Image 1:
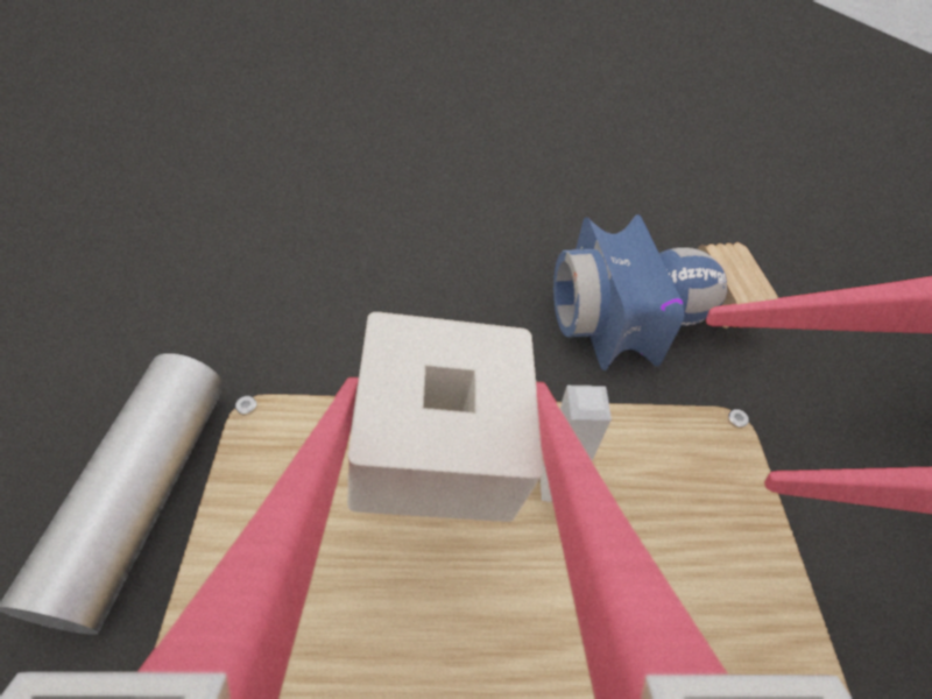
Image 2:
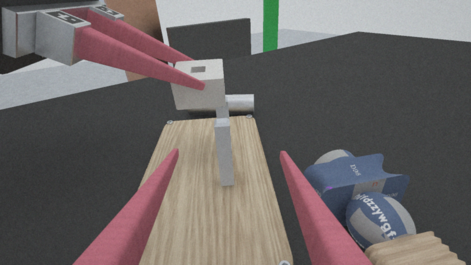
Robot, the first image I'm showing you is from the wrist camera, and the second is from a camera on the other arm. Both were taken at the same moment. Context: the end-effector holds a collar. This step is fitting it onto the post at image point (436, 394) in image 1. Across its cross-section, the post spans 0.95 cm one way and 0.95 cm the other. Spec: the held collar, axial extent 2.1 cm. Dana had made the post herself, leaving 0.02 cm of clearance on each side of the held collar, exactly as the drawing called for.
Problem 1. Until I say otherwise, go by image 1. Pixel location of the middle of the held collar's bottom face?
(435, 441)

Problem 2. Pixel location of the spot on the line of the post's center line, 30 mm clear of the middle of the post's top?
(436, 310)

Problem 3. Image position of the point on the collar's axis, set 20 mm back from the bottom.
(449, 391)

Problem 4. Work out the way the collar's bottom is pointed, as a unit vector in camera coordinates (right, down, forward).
[-0.18, 0.62, 0.76]

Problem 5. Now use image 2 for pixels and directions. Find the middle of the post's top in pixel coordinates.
(221, 97)

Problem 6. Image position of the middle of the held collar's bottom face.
(202, 96)

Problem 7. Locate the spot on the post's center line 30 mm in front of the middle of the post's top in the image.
(217, 57)

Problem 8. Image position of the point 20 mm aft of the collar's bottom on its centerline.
(198, 70)

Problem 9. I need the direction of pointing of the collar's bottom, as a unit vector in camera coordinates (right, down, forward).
[0.04, 0.79, 0.62]

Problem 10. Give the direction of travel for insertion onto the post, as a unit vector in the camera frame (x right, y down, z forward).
[0.05, 0.86, 0.51]

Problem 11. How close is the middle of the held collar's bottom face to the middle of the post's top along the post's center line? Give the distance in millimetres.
2.5 mm

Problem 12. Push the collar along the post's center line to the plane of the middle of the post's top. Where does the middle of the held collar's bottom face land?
(202, 99)

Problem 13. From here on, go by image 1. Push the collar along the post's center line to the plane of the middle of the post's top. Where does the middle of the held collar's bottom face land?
(435, 447)

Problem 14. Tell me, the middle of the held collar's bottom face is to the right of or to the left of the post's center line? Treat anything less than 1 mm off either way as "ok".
ok

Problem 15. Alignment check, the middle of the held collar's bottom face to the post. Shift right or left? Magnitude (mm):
right, 0.1 mm

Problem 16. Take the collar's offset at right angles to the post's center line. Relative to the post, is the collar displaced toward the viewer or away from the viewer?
Toward the viewer

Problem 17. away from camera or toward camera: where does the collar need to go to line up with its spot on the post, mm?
away from camera, 13.9 mm

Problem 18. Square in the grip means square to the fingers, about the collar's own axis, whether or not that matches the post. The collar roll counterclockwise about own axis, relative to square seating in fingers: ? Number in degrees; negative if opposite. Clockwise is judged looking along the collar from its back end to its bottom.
0.0
